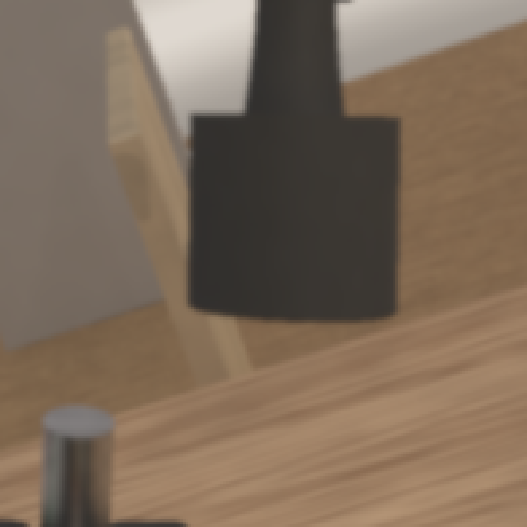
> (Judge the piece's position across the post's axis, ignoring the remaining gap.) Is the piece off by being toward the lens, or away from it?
Away from the lens, 15.0 mm.

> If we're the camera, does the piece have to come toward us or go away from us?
toward us

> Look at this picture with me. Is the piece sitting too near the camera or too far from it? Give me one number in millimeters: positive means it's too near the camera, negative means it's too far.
-15.0 mm

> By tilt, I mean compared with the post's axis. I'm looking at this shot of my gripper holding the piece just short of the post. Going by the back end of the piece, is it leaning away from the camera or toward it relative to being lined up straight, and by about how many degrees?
Away from the camera, 14°

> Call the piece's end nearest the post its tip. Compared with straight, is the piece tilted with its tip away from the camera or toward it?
It's tilted with its tip toward the camera.

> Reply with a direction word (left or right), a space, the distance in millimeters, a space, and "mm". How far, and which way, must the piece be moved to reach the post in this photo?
left 16.3 mm

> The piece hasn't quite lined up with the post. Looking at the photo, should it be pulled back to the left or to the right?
It should be pulled back to the left.

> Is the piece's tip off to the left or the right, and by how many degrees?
The right, 2°

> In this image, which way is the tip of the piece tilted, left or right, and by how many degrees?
Right, 2 degrees
